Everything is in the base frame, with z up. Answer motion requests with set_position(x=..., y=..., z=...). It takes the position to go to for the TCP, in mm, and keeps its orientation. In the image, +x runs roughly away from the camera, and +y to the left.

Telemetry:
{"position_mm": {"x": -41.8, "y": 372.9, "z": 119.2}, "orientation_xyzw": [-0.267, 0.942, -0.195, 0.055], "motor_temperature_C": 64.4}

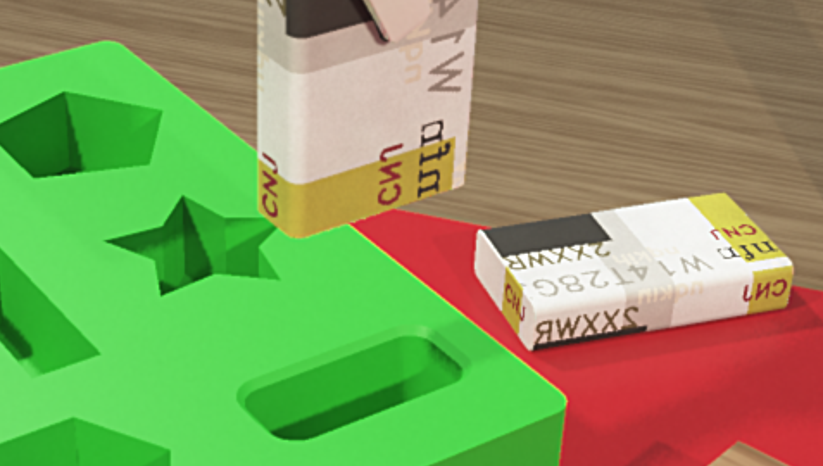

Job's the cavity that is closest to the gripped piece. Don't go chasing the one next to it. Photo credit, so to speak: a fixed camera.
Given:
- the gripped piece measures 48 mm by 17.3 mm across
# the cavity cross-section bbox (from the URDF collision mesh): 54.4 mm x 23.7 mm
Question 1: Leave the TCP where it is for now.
set_position(x=-41.8, y=372.9, z=119.2)

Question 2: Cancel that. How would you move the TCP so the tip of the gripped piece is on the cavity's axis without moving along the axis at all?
set_position(x=-43.2, y=373.1, z=119.2)
